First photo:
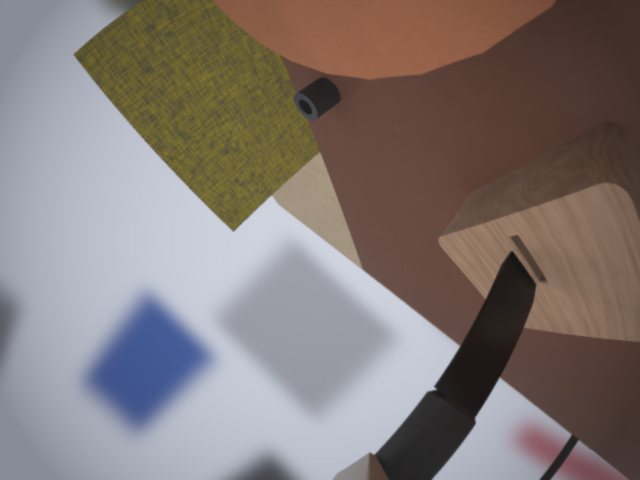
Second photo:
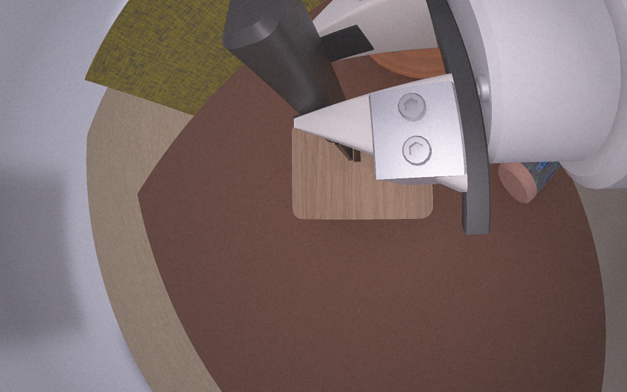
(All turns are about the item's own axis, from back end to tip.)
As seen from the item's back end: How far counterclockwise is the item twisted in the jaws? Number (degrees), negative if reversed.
0
